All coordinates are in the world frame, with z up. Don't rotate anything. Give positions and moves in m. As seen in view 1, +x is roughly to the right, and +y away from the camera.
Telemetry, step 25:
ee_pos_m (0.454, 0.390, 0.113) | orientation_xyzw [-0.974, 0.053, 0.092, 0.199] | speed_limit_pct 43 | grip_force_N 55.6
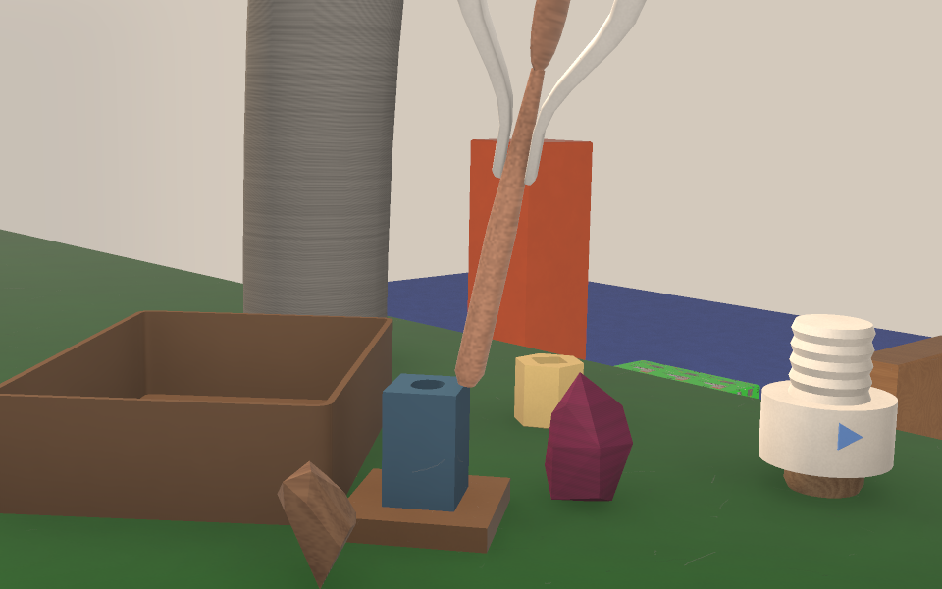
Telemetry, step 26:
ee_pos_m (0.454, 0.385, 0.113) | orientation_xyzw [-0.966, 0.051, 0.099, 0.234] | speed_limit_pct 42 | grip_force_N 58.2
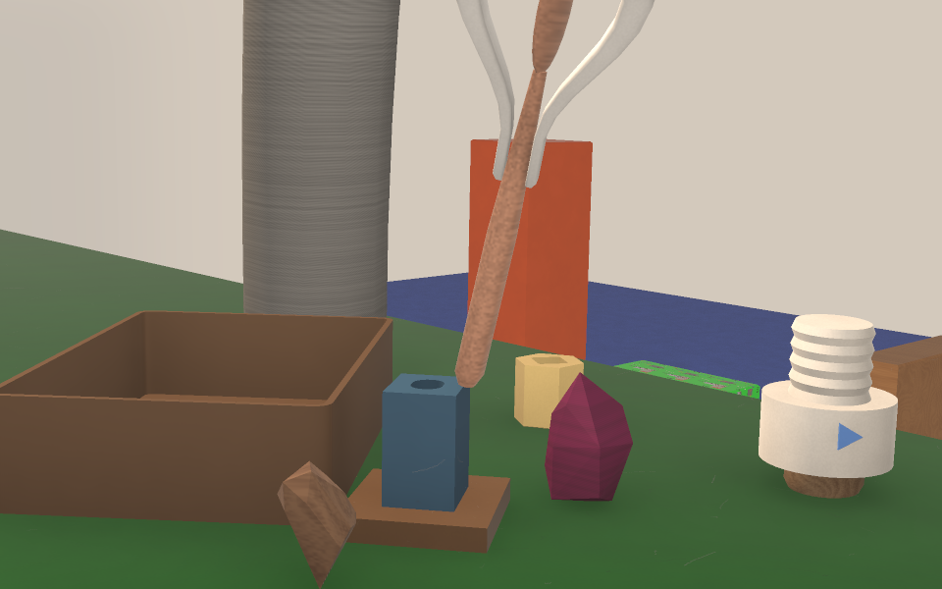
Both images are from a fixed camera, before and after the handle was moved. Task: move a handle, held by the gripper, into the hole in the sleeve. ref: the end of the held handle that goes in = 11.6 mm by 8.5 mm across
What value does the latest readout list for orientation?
[-0.966, 0.051, 0.099, 0.234]
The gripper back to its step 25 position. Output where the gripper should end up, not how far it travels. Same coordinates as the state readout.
(0.454, 0.390, 0.113)
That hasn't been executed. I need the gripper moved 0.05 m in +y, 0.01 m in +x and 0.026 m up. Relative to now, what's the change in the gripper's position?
(0.010, 0.050, 0.026)
